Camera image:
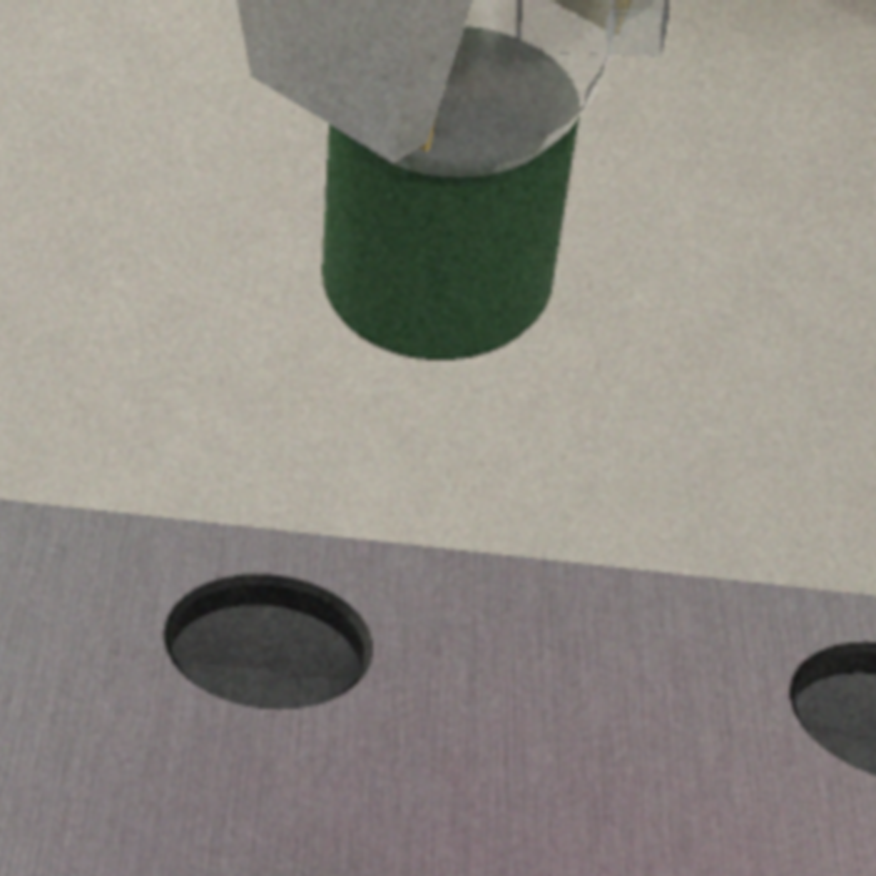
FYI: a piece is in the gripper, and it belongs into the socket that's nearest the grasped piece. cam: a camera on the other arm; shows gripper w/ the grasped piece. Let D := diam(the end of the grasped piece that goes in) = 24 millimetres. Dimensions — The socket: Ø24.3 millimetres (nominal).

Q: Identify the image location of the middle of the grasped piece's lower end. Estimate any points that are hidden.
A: [436, 282]
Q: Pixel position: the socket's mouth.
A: [268, 639]
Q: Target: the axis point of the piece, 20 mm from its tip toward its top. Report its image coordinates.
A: [451, 131]
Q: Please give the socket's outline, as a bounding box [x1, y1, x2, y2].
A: [171, 578, 365, 704]
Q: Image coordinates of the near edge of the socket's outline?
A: [257, 702]
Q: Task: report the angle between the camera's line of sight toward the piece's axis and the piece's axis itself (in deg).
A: 47
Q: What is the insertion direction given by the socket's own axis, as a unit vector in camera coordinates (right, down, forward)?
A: [-0.04, 0.74, 0.67]
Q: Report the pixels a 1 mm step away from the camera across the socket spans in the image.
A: 5.1
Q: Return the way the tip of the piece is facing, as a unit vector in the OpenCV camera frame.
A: [0.05, 0.59, 0.81]
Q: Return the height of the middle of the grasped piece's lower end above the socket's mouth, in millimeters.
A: 58.1
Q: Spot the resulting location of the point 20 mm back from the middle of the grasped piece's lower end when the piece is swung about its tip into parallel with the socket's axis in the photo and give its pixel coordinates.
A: [464, 107]
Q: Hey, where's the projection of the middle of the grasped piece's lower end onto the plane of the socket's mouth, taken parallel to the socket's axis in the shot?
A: [367, 697]
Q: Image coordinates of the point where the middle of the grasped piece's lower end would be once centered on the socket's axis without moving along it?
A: [318, 228]
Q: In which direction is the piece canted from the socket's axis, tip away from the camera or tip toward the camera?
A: Away
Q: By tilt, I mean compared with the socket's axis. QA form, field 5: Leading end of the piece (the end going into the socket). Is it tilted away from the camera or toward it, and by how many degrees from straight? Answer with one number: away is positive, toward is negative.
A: 12°
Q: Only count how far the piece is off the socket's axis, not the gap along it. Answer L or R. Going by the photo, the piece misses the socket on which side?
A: R
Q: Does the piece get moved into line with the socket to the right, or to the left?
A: left
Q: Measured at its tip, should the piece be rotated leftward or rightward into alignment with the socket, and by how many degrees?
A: Leftward, 3°
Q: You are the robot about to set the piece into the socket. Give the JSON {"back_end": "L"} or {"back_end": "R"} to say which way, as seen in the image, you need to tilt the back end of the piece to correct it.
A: {"back_end": "R"}
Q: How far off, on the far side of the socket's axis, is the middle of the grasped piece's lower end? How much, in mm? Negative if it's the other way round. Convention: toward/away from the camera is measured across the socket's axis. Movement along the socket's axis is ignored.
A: -8.3
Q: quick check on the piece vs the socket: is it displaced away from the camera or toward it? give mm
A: toward the camera, 8.3 mm
